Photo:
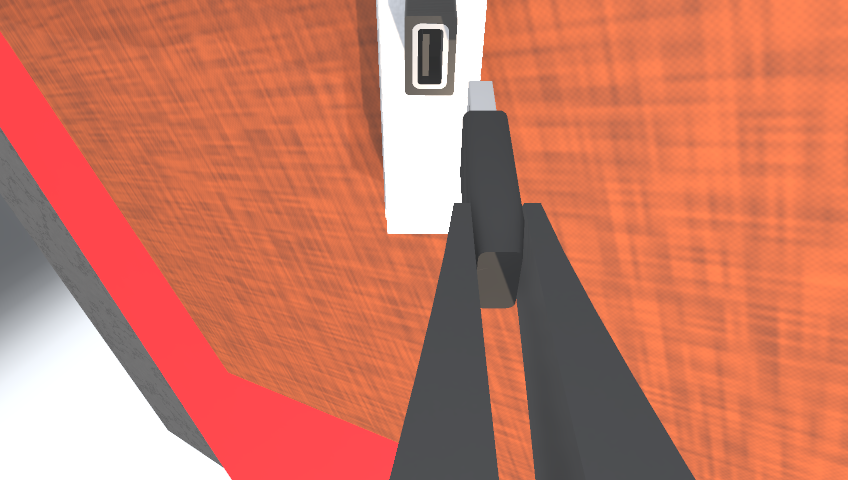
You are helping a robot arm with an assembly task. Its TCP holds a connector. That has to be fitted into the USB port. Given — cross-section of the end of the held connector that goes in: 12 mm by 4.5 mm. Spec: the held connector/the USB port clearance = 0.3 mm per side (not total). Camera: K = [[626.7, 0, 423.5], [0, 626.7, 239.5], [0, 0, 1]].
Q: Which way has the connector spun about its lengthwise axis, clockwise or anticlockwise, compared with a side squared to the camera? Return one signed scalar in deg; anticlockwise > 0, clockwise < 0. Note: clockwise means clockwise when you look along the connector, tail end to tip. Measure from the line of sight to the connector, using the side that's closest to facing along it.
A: -9
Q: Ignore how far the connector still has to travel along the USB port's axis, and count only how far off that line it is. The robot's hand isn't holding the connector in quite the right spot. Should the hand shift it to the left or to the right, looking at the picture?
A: It should shift it to the left.
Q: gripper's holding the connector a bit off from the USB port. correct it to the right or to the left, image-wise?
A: to the left
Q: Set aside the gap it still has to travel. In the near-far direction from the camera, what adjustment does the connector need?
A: Move it nearer the camera.
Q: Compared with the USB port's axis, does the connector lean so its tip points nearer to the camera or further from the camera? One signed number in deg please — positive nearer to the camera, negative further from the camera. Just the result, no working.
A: 0
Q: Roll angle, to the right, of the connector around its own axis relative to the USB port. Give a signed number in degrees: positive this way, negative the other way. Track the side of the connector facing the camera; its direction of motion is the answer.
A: -1
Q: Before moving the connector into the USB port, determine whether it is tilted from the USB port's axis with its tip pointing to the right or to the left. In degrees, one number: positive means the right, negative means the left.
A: 0
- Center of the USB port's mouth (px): (430, 57)
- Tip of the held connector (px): (478, 107)
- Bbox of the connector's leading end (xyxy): [465, 80, 492, 132]
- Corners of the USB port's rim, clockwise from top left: (417, 28), (443, 29), (441, 84), (417, 84)
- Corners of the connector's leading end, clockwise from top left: (468, 80), (492, 80), (487, 132), (465, 132)
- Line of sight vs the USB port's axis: 29 degrees
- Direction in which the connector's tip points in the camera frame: [0.00, -0.71, 0.70]
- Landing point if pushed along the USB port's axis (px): (474, 68)
